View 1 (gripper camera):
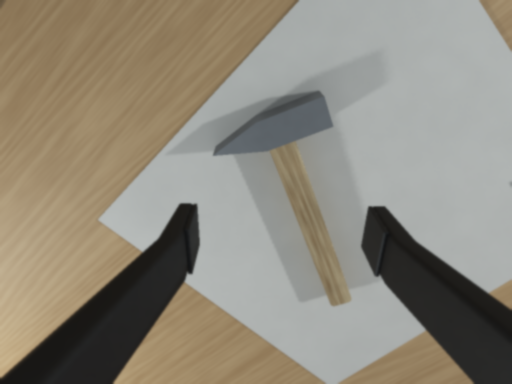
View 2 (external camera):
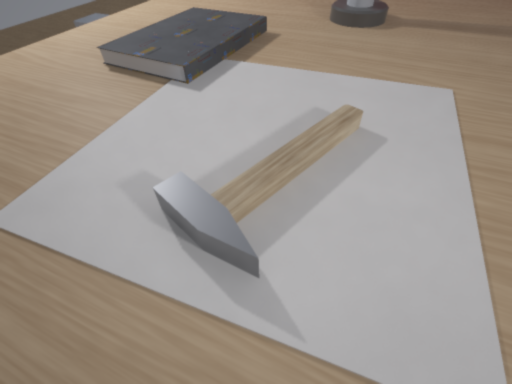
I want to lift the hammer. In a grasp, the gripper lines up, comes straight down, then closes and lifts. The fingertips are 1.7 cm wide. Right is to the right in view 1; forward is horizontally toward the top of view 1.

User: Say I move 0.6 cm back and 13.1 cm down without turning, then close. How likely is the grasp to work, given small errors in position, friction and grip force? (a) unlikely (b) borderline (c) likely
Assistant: a

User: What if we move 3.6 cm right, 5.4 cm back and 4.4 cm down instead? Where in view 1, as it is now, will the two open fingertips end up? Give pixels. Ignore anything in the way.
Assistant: (287, 268) and (394, 269)

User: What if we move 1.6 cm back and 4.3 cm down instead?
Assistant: (214, 206) and (334, 207)

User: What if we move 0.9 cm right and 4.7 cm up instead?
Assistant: (207, 335) and (462, 338)

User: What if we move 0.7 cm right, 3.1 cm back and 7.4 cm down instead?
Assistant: (234, 202) and (333, 204)

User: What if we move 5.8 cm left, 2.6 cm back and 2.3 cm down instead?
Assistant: (76, 248) and (207, 249)

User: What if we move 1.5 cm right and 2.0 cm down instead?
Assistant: (243, 198) and (386, 200)
